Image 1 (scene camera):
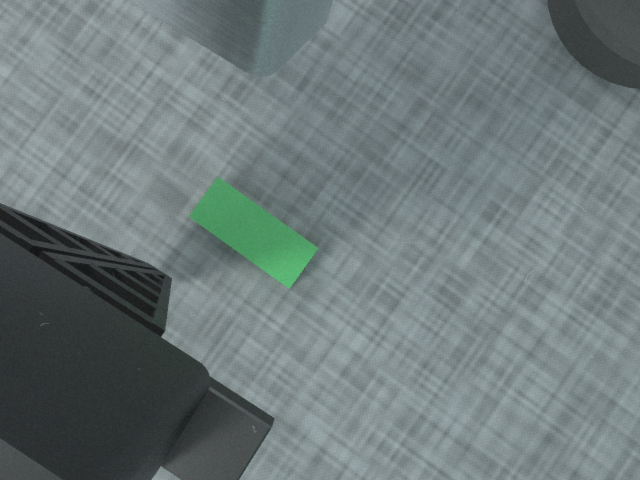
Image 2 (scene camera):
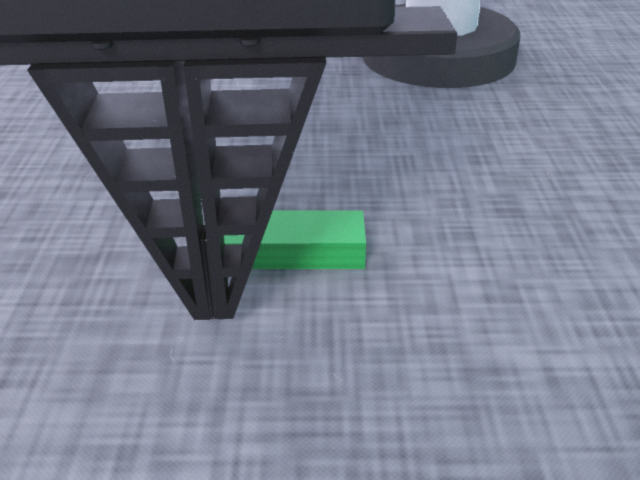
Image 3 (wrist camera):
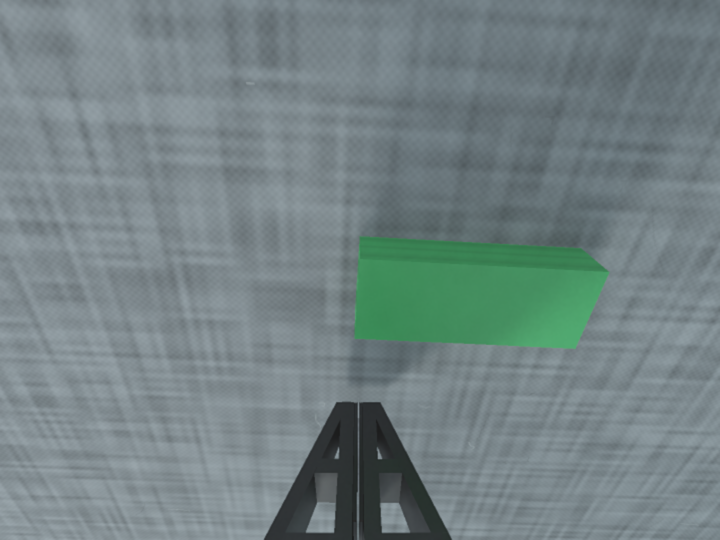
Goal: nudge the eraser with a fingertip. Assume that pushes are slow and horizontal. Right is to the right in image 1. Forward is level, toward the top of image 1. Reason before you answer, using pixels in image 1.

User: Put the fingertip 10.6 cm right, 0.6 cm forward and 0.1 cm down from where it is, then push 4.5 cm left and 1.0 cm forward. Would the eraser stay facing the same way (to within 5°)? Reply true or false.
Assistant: Center of mass: (255, 233)
Path: (399, 263) to (295, 241)
The line of the push goes through the center of mass.
That leaves almost no lever to turn it.
Answer: true
